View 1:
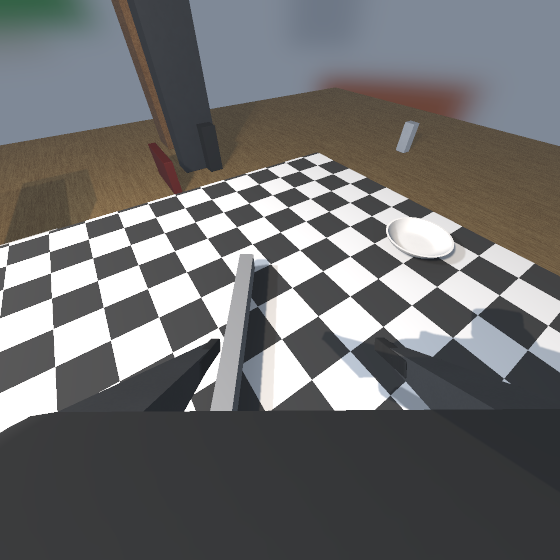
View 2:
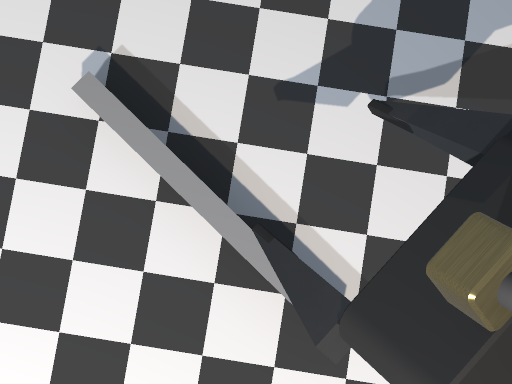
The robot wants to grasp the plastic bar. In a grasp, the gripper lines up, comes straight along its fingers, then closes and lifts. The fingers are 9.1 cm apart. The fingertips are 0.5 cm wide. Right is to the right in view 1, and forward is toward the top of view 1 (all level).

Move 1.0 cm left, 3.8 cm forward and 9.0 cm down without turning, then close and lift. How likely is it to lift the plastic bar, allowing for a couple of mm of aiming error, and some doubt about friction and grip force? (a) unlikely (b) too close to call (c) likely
a

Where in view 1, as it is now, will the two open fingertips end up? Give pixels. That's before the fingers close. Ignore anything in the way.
[234, 349] and [326, 348]

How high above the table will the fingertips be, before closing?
1.6 cm

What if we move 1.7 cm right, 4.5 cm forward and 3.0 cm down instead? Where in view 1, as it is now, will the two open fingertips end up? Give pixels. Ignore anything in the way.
[257, 309] and [369, 308]

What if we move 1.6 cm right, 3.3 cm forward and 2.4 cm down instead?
[255, 317] and [374, 316]

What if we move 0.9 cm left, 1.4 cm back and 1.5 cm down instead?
[206, 378] and [357, 377]

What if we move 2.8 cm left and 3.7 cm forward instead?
[189, 295] and [320, 294]

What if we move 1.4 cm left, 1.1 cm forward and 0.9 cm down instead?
[204, 335] and [344, 334]

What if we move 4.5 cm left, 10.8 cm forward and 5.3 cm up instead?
[167, 172] and [293, 171]

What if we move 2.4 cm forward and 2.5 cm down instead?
[232, 328] and [355, 328]
